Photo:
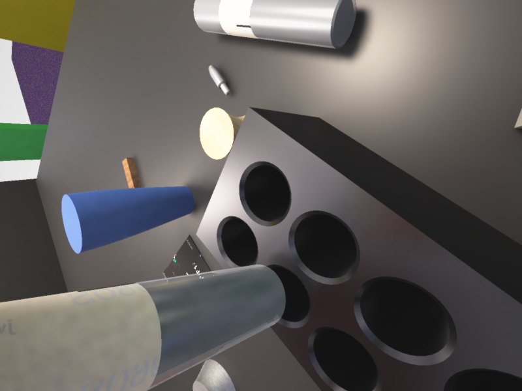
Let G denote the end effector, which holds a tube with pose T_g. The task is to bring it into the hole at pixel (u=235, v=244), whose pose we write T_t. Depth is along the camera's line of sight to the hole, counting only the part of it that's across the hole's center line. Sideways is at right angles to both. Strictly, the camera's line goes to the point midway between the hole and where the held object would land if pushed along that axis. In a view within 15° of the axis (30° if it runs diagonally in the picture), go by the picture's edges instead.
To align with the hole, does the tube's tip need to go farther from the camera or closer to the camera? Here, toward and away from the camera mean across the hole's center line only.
Farther
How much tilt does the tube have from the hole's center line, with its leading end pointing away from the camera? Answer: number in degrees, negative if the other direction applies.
12
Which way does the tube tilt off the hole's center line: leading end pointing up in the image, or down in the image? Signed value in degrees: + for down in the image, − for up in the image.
12
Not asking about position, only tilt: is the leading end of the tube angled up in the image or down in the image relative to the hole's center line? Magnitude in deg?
Down, 12°
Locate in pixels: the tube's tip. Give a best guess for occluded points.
(260, 294)
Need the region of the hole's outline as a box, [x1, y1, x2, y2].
[218, 219, 255, 268]
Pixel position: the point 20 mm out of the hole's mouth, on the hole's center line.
(209, 255)
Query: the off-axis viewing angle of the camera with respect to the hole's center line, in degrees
49°
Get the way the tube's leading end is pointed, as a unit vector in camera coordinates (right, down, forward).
[0.60, 0.14, 0.79]
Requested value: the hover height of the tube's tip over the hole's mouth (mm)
11.6 mm
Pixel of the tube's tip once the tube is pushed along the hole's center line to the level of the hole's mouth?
(274, 284)
